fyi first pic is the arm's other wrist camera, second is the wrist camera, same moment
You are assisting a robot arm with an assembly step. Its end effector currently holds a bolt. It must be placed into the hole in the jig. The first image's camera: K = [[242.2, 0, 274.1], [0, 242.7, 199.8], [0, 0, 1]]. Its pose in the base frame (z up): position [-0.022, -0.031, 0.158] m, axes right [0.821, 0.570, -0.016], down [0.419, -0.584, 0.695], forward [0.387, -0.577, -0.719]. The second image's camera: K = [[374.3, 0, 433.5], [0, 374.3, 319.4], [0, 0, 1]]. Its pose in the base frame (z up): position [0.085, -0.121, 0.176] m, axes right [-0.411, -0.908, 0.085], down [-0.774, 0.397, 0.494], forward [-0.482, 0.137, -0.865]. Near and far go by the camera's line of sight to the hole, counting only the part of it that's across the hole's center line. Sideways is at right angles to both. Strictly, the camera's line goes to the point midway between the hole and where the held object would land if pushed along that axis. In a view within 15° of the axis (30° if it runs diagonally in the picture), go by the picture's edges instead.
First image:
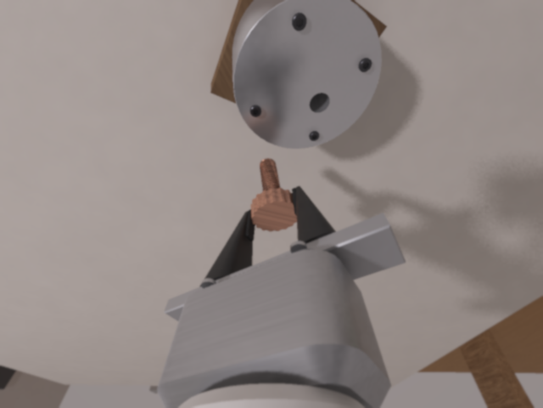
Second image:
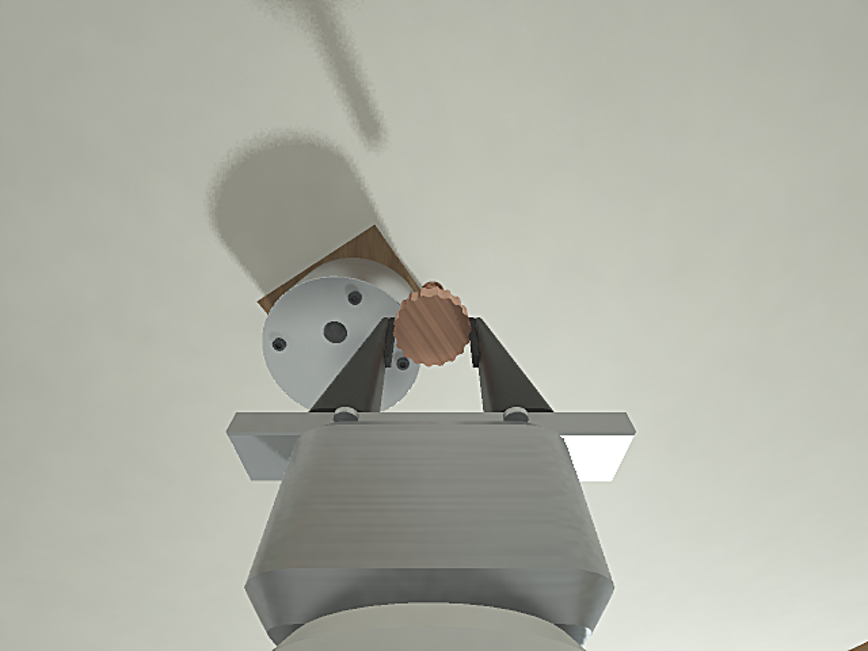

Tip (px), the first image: (267, 164)
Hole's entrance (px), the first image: (319, 103)
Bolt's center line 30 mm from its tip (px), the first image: (273, 202)
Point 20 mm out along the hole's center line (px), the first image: (331, 124)
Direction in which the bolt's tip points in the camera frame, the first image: [-0.13, -0.74, 0.66]
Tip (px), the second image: (432, 292)
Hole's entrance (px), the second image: (335, 332)
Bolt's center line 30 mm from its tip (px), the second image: (432, 320)
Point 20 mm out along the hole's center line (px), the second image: (322, 354)
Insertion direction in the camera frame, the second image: [0.00, -0.37, 0.93]
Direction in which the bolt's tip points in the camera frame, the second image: [0.00, -0.37, 0.93]
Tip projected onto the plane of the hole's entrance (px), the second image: (432, 292)
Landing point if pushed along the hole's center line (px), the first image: (267, 164)
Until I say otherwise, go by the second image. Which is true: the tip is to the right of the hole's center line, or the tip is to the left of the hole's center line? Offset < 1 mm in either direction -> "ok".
Right
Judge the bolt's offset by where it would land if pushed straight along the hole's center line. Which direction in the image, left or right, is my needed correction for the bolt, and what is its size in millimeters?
Left, 32 mm
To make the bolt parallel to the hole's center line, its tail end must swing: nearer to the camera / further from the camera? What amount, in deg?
0°
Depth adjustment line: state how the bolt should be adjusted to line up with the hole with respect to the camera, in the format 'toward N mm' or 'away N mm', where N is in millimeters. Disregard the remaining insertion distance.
away 31 mm
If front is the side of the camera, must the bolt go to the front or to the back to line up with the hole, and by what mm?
To the back, 31 mm.
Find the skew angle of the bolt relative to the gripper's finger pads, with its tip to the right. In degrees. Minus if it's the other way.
0
